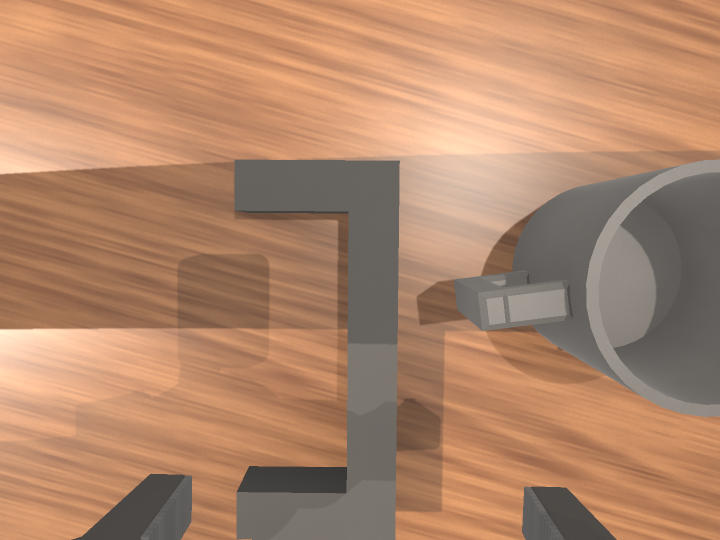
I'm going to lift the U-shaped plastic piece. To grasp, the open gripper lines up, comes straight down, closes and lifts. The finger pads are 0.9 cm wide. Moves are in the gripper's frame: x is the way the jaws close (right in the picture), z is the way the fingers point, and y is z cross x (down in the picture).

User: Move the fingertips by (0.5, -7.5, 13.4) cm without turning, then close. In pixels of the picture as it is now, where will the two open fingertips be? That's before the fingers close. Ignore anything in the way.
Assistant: (301, 172) and (455, 176)

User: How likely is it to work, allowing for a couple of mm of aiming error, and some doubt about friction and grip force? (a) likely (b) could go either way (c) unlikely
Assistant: c

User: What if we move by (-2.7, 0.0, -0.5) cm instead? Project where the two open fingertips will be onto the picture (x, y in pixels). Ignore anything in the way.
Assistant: (39, 506) and (384, 517)

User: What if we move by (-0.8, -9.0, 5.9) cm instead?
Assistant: (227, 89) and (451, 96)

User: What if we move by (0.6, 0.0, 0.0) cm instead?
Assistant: (224, 500) and (556, 511)

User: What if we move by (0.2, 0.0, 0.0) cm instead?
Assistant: (203, 498) and (534, 509)

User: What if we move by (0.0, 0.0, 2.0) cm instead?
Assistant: (217, 458) and (499, 468)

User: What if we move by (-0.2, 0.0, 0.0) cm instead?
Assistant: (179, 497) and (509, 508)
